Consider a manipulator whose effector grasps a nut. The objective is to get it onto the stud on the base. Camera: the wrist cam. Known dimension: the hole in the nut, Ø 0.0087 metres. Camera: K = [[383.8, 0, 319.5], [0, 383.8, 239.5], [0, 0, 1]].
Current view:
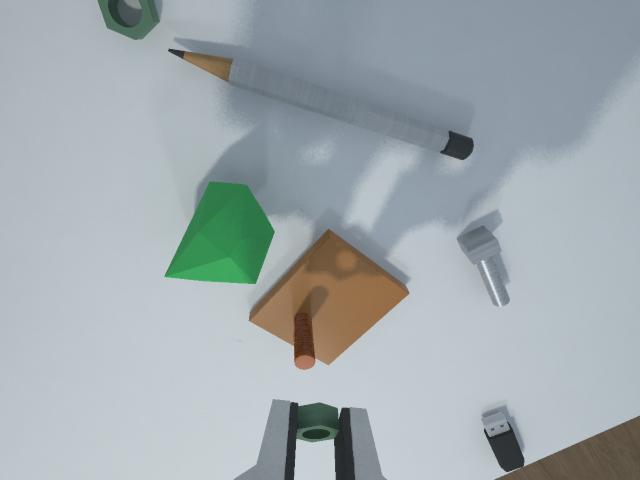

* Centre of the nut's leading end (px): (315,411)
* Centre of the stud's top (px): (304,362)
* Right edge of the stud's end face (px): (315,361)
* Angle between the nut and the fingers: 17°
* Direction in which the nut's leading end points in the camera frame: [-0.04, -0.70, 0.71]
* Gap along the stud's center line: 22 mm
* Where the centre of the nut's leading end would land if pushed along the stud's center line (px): (311,359)
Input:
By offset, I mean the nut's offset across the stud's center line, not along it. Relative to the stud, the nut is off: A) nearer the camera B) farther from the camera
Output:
A
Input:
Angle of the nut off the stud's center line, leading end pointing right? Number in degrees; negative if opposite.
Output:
+2
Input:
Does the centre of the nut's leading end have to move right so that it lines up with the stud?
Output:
No
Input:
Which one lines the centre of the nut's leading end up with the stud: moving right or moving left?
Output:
Left
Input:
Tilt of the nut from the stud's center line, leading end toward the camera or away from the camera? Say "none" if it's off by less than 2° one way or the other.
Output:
Toward
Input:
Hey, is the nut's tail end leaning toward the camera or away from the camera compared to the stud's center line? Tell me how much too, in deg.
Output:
Away, 15°
